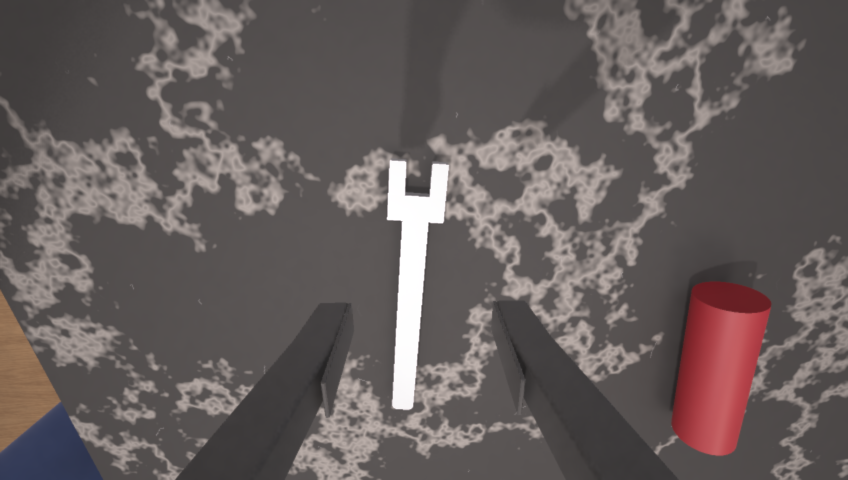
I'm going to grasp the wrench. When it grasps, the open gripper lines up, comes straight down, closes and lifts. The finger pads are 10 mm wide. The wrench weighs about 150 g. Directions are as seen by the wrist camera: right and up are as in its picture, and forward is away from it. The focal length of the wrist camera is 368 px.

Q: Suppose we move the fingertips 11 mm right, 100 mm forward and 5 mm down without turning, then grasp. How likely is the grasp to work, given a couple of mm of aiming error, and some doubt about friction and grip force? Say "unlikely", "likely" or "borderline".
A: unlikely

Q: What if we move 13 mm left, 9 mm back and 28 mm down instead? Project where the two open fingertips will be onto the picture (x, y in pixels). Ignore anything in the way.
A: [303, 420] and [453, 418]

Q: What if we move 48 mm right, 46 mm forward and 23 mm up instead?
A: [484, 242] and [583, 241]
